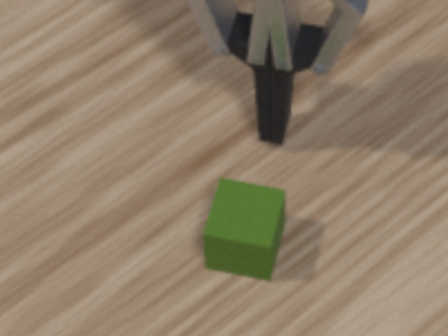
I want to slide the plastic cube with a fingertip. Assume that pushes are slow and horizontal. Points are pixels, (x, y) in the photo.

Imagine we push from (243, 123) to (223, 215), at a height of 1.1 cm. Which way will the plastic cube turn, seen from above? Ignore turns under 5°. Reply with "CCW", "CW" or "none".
CCW
